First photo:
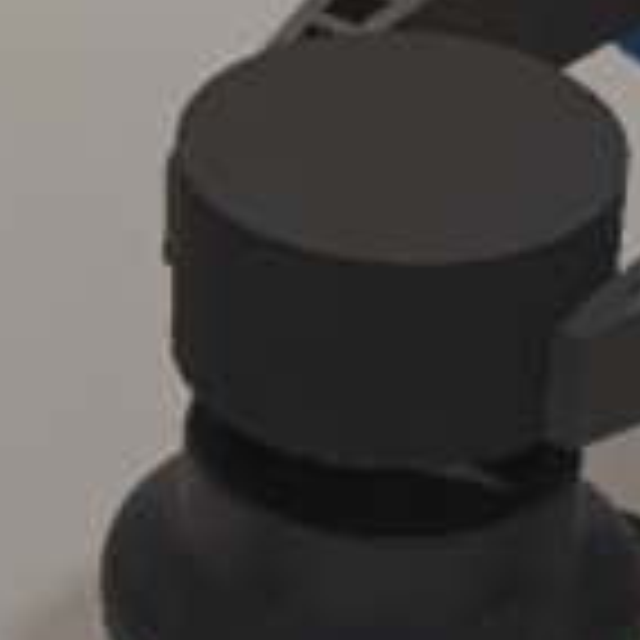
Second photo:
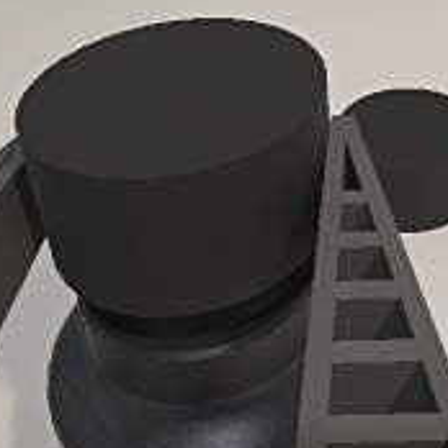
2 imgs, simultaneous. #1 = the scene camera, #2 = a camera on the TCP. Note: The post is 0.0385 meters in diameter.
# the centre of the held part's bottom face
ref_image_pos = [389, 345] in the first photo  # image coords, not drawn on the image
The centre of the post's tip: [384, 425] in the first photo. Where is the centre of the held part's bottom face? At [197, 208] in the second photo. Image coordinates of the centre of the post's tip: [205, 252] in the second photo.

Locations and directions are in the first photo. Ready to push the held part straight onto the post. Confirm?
Yes. It's lined up and straight, so slide it straight on.
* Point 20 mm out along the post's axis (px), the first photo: [396, 249]
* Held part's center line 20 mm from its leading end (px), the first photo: [400, 163]
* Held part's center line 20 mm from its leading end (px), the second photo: [179, 97]
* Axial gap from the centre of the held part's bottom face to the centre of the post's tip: 9.2 mm
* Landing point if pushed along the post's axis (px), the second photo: [205, 253]
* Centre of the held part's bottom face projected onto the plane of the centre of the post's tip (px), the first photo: [384, 425]
